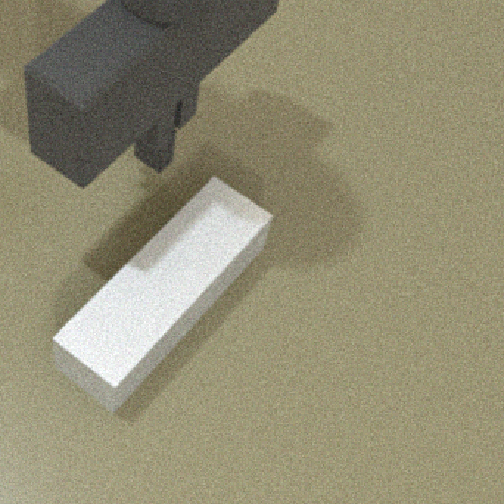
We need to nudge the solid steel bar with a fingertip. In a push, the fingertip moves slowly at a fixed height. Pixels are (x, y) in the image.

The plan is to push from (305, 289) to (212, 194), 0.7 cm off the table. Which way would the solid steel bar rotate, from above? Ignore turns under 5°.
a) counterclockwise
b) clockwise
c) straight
a
